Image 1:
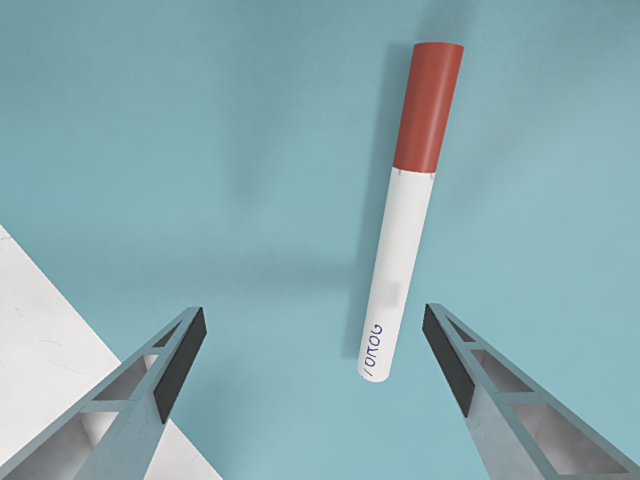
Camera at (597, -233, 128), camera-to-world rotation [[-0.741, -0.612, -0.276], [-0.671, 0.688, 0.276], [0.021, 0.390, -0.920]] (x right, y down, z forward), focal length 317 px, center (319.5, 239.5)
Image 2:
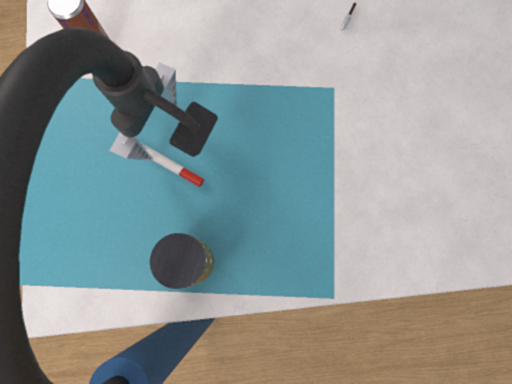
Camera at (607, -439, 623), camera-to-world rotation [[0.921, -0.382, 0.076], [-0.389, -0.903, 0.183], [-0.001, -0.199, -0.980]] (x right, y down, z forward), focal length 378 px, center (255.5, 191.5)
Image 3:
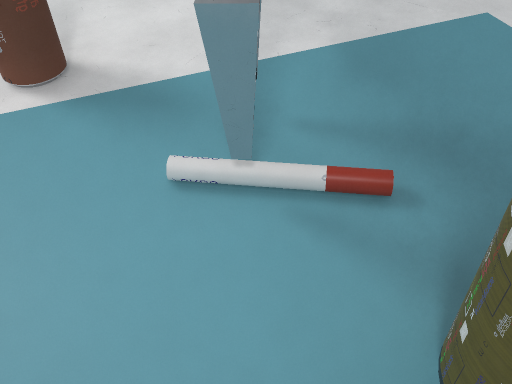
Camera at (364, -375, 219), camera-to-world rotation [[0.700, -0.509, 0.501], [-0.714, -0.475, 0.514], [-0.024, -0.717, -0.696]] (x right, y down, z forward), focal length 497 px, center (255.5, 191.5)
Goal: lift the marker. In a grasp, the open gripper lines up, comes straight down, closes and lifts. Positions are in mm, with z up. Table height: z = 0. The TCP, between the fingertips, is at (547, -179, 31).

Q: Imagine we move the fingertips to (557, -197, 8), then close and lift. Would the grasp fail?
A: No.
